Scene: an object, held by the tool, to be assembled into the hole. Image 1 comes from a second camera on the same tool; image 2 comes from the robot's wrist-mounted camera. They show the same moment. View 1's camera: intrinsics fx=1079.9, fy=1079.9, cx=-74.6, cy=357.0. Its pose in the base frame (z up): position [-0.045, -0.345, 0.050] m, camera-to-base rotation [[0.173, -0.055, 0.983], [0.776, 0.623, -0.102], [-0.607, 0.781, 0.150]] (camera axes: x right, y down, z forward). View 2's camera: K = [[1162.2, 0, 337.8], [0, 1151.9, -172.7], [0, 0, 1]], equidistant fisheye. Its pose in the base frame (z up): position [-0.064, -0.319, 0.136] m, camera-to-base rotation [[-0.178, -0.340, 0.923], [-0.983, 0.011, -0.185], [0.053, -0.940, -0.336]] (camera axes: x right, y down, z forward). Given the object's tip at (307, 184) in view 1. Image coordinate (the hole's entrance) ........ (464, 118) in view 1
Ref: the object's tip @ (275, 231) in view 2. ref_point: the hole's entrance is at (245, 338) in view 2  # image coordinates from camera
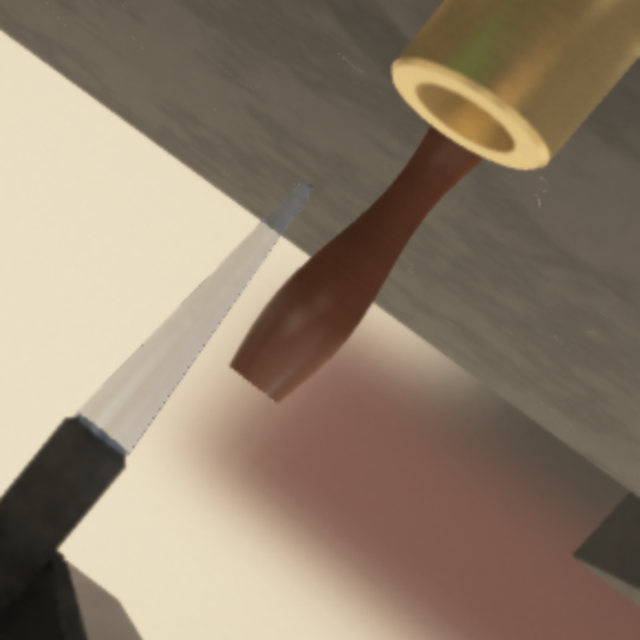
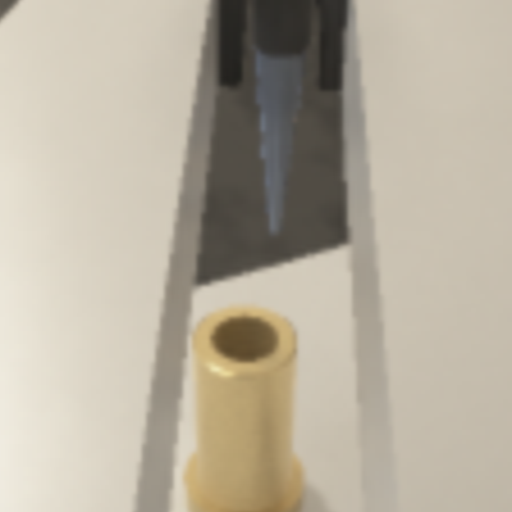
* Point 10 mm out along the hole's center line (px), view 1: (381, 216)
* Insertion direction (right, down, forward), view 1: [0.61, -0.78, -0.15]
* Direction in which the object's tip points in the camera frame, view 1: [0.61, -0.78, -0.16]
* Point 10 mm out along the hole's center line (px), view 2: (245, 286)
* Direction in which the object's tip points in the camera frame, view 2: [-0.05, 0.94, 0.32]
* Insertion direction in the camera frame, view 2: [-0.05, 0.94, 0.34]
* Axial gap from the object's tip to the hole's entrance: 9.3 mm
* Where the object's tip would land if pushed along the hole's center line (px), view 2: (273, 279)
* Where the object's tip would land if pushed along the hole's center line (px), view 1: (374, 103)

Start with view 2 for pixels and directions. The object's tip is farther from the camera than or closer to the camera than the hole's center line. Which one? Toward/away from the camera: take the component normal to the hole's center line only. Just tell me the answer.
Farther

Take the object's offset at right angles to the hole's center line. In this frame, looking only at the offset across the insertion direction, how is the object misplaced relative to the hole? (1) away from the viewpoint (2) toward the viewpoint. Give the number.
1

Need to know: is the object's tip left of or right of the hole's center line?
Right

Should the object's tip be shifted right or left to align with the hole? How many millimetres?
3.8 mm left

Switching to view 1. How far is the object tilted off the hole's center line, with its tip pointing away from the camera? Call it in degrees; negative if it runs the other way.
-1

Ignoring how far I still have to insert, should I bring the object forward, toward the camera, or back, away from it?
I should bring it forward.
